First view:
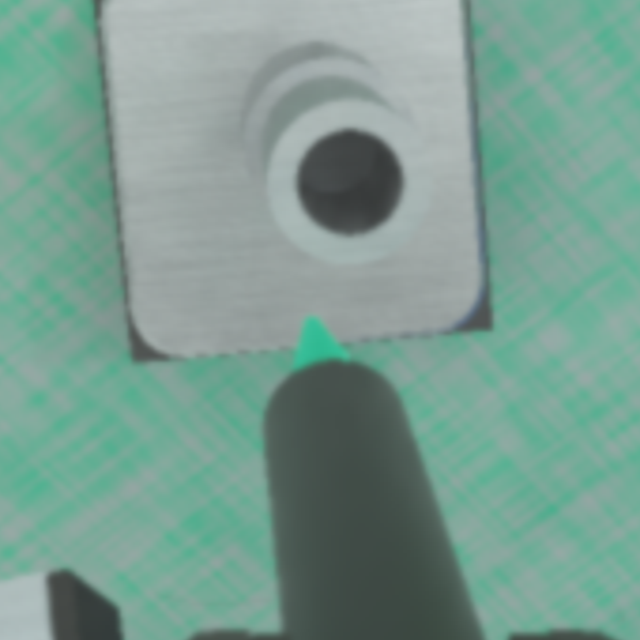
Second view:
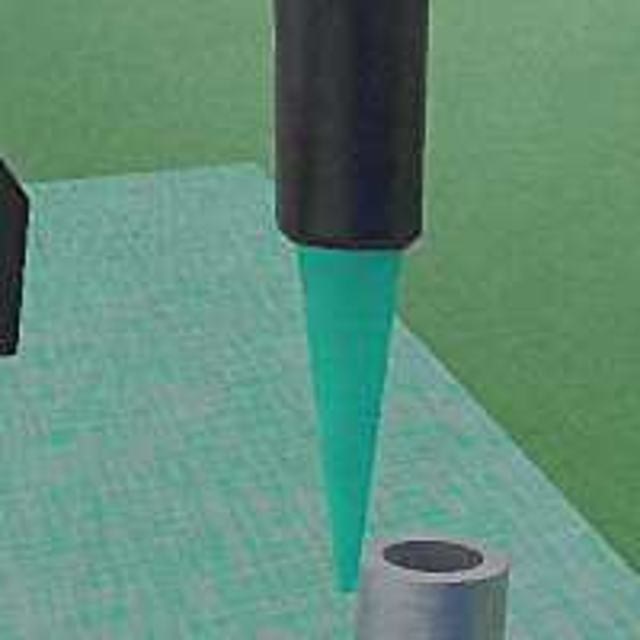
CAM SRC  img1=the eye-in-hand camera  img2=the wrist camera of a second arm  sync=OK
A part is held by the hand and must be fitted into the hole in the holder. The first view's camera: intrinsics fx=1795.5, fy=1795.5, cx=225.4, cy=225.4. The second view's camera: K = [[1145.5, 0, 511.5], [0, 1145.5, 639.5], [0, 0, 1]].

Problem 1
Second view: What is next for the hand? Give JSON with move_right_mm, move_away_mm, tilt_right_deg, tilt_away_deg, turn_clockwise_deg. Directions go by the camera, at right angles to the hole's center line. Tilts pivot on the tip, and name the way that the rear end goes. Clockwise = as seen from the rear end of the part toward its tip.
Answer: {"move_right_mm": 8.5, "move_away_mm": 12.1, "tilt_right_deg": 1, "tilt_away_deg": 3, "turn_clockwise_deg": 0}
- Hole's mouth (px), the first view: (349, 182)
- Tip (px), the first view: (312, 323)
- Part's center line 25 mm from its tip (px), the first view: (328, 399)
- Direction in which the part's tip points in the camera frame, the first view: [-0.01, -0.21, 0.98]
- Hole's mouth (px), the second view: (432, 555)
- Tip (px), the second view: (346, 589)
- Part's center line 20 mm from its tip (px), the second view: (348, 382)
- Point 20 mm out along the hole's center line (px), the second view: (442, 365)
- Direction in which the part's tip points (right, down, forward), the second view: [-0.07, 0.90, 0.43]
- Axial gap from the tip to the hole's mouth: 0.2 mm
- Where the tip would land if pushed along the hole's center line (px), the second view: (346, 591)
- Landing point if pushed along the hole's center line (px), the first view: (311, 323)
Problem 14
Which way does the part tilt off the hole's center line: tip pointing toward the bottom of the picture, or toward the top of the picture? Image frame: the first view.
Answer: Up
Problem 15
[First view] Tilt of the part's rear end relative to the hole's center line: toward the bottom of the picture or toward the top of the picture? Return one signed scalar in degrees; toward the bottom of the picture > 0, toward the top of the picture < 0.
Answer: 3
